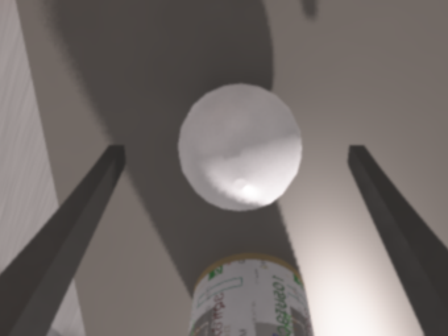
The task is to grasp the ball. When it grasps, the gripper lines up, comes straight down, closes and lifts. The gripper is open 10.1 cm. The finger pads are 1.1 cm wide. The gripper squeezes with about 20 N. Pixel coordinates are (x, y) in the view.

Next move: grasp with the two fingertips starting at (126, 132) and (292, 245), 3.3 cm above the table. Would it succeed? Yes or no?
No
